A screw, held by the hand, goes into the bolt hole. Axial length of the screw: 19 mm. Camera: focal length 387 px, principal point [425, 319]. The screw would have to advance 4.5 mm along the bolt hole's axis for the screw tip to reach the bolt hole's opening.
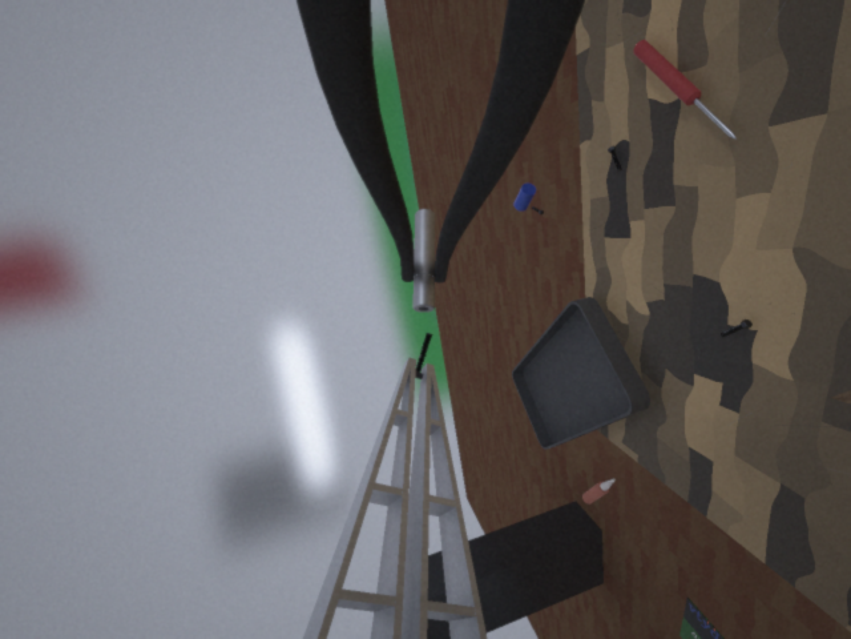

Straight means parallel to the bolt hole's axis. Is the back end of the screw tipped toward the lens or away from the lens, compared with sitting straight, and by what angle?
Away from the lens, 10°
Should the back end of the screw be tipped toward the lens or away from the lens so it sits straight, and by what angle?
Toward the lens, 10°
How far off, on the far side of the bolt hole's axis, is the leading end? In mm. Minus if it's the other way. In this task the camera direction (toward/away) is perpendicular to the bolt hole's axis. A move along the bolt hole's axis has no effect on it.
16.3
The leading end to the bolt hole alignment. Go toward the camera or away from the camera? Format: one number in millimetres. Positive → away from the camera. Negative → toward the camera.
-16.3
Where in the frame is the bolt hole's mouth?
[423, 309]
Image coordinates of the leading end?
[429, 333]
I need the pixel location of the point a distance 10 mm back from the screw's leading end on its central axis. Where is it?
[422, 356]
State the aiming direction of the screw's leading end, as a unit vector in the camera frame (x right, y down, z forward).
[0.30, -0.94, 0.15]
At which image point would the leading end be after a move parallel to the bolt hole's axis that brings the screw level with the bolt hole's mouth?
[429, 323]
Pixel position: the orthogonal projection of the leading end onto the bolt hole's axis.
[423, 320]
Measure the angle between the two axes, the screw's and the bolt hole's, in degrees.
19
